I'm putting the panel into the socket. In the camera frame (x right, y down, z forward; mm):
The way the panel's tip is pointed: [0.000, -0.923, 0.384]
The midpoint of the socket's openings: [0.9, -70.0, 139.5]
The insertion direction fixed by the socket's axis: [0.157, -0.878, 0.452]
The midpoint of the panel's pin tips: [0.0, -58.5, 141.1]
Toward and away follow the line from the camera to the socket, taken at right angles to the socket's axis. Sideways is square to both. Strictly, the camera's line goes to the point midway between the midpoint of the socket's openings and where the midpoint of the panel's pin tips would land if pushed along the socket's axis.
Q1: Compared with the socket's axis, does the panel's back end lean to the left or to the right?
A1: Right
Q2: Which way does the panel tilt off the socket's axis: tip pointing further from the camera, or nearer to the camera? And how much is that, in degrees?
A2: 3° nearer
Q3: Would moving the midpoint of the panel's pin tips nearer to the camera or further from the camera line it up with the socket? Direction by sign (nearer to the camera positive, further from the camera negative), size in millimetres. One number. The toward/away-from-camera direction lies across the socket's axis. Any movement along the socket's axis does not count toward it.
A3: 6.4
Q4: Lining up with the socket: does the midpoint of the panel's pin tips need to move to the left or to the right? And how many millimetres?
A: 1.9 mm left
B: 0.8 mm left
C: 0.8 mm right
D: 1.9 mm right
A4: A
